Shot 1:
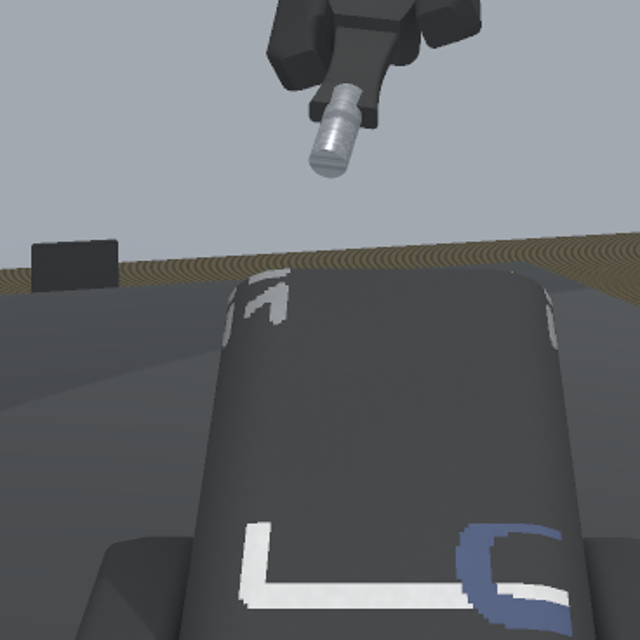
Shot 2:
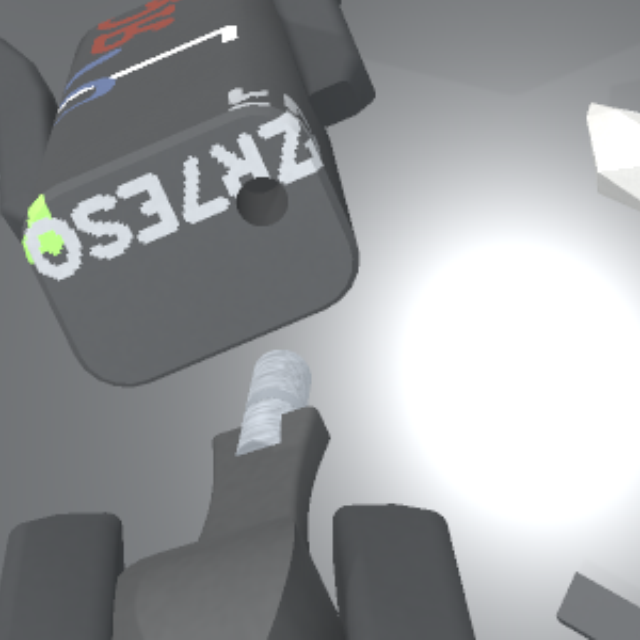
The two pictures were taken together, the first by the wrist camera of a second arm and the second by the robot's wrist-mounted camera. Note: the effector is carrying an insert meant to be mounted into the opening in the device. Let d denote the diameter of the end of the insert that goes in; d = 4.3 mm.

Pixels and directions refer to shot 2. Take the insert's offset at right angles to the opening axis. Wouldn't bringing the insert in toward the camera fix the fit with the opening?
Yes
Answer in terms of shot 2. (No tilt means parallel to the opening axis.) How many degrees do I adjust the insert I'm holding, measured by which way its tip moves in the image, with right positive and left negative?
-9°
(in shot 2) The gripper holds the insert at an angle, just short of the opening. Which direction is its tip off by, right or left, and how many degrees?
Right, 9 degrees
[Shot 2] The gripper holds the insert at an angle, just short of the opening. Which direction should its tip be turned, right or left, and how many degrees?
Left, 9 degrees
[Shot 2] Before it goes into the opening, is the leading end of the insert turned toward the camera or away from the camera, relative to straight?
toward
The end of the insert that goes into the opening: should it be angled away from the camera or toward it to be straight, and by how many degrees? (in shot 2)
Away from the camera, 3°
